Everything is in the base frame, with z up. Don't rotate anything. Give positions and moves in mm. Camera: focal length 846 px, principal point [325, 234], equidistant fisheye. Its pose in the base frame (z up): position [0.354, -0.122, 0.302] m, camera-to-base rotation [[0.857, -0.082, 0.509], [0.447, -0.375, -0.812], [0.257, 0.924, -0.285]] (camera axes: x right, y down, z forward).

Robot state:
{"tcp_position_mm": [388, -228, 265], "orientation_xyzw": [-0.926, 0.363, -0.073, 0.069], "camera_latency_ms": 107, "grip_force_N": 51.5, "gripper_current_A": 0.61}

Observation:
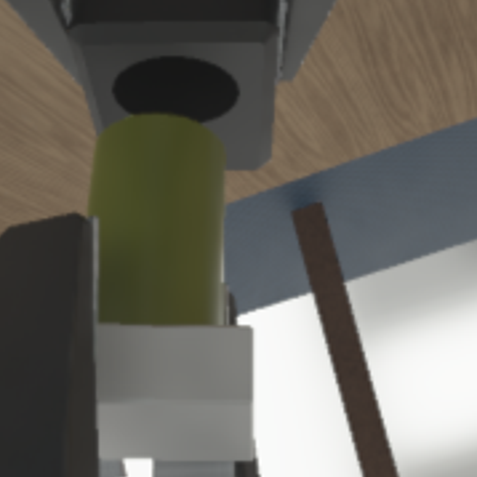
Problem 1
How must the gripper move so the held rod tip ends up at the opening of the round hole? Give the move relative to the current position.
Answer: [5, -1, -10]
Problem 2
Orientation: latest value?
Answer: [-0.926, 0.363, -0.073, 0.069]
